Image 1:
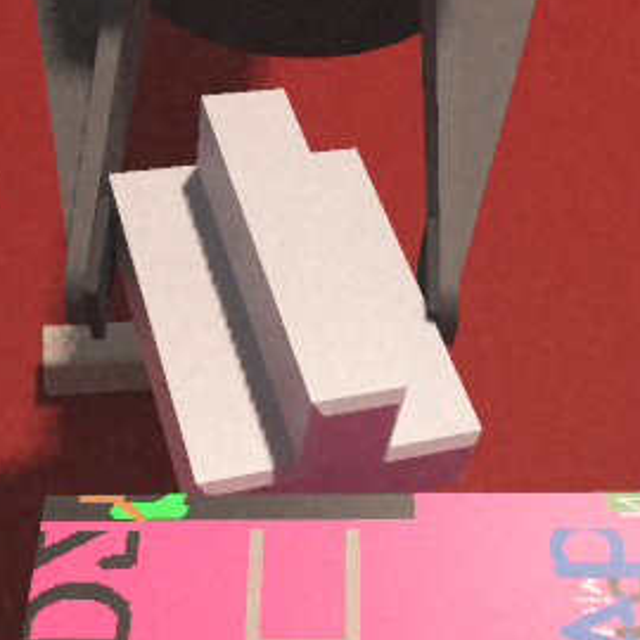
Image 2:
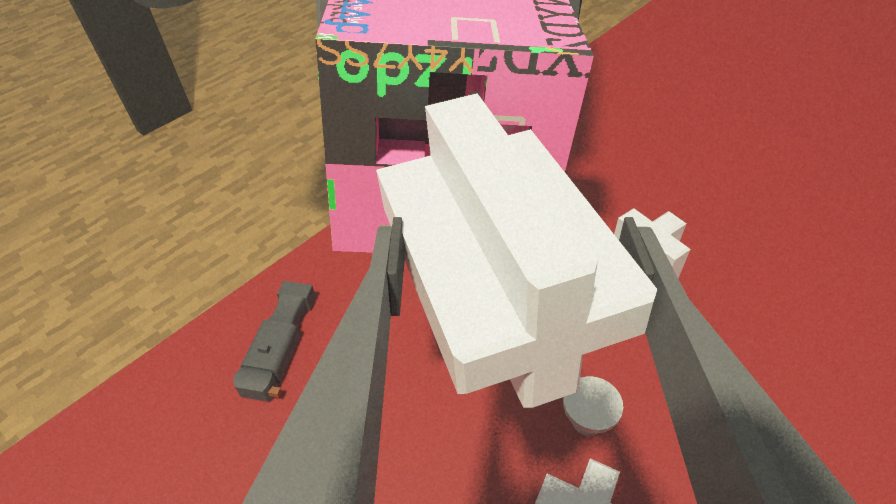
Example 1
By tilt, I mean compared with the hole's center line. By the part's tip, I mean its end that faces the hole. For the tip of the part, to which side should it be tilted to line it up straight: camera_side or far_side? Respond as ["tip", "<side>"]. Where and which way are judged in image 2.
["tip", "far_side"]
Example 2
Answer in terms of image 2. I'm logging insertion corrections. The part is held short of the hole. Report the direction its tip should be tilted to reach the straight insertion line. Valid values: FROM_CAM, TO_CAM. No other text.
FROM_CAM
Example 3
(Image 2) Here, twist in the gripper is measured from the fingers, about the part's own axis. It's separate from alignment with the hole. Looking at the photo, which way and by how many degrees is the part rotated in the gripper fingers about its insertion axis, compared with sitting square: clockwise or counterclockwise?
counterclockwise, 4.5°
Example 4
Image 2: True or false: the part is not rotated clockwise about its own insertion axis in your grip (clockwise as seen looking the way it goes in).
True
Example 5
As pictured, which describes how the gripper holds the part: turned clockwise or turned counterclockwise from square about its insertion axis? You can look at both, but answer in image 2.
It's held turned counterclockwise from square.
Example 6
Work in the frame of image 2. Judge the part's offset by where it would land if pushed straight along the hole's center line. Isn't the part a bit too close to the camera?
Yes
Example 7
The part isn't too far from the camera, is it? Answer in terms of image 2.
No, it isn't.
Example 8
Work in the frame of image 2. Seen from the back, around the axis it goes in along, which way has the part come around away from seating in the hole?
Counterclockwise
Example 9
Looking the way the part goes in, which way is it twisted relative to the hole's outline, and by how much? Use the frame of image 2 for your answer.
Counterclockwise, 8.8°
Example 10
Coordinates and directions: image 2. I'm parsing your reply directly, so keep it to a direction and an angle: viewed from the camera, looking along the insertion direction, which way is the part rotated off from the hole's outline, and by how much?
counterclockwise 8.8°
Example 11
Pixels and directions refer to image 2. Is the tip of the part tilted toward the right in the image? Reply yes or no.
no
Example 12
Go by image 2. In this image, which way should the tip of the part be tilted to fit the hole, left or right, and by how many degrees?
Right, 17.3 degrees
